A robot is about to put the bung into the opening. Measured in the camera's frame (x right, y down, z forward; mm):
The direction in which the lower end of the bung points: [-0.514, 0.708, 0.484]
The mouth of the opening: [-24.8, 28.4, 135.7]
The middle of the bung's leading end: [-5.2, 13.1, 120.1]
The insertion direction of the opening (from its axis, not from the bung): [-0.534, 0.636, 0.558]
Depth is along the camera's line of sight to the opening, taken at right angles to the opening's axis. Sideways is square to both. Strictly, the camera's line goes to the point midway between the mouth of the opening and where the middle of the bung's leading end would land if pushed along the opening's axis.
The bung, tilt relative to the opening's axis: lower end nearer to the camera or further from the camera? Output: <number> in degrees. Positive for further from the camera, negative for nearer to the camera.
-5
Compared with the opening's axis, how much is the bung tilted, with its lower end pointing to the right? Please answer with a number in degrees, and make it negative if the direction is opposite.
+4
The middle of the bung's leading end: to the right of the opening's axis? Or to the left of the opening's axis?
right
